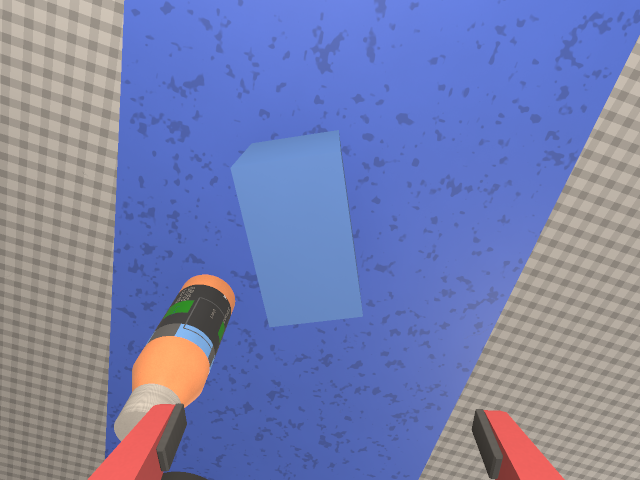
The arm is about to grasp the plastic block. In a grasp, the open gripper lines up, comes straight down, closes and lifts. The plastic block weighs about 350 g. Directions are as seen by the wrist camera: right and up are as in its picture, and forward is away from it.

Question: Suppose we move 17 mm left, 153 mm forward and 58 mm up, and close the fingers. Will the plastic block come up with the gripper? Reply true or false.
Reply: true

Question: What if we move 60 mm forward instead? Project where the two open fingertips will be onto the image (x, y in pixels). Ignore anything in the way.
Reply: (230, 355) and (421, 358)

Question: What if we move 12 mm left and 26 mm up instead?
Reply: (143, 322) and (429, 326)
